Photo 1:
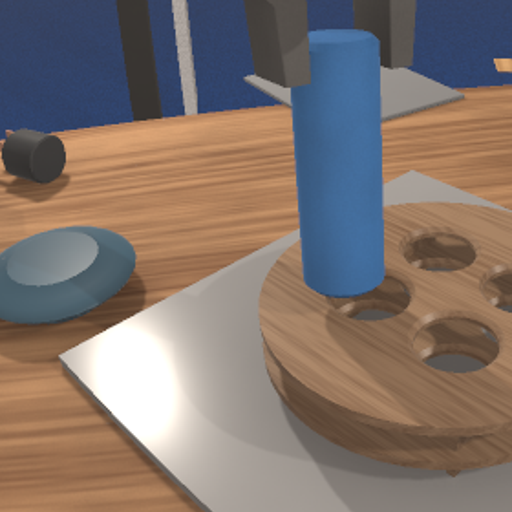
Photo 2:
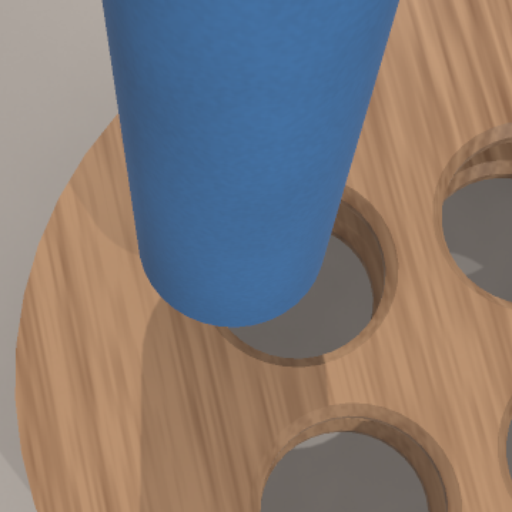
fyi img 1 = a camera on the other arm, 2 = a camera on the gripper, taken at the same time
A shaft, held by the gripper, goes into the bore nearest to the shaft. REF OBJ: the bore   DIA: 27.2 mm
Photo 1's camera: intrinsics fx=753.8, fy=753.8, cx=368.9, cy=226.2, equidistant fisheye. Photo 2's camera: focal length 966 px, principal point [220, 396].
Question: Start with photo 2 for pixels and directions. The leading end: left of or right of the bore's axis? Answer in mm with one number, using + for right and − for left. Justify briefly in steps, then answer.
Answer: Leading end at [231, 245], bore at [296, 268]
Gap along the axis ≈ 8.3 mm
Pushed straight in, it lands at [232, 263]
Its miss has a component of 63.9 px left
Scale that way ≈ 6.63 px/mm
Offset = 63.9 / 6.63 = 9.6 mm
Answer: -9.6

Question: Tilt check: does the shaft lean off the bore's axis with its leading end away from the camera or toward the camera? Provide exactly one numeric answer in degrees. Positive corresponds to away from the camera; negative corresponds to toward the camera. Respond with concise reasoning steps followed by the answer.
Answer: If it were straight, the shaft would be seen about 19° from end-on
It's seen about 25° from end-on
Its back end leans 25 - 19 = 6° away from the camera, so its leading end points toward the camera
Answer: -6

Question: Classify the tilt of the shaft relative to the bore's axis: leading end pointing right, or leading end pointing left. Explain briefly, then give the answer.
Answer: Leading end at [231, 245]
30 mm back along its center line: [239, 131]
If it were straight, that would be at [224, 156]
The difference has a component of 13.4 px right
At about 8.88 px/mm, that's 13.4 / 8.88 = 1.5 mm
Its back end leans asin(1.5 / 30) = 3° that way, so its leading end points left
Answer: left

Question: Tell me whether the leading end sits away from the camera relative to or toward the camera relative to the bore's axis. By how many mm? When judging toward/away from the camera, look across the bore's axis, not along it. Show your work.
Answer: Photo 2: leading end at [231, 245], bore at [296, 268]
Photo 1: leading end at [344, 280], bore at [370, 292]
Let g be the gap along the axis, d the offset away from photo 2's camera, and s the offset to the right in photo 2
s ≈ -9.6 mm
In photo 2 it looks 2.0 mm out along the axis: 0.31 g + 0.95 d + 0.1 s = 2.0
In photo 1 it looks 3.9 mm out along the axis: 0.8 g + 0.51 d + 0.31 s = 3.9
Solving: g = 8.3 mm, d = 0.4 mm
Answer: away, 0.4 mm
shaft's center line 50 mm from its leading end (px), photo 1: [337, 133]
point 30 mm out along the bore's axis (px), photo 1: [369, 215]
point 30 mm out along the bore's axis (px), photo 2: [306, 190]
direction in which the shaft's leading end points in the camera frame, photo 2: [-0.02, 0.28, 0.96]
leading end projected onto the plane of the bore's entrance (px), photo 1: [345, 301]

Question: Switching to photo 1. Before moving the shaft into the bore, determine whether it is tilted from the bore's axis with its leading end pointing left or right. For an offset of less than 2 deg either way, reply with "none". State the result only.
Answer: none

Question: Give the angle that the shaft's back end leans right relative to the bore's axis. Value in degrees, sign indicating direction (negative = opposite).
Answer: 0

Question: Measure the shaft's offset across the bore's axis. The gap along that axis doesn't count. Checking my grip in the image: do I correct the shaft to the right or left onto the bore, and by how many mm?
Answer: Right, 8.6 mm

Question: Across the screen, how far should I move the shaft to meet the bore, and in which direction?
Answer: 8.6 mm to the right
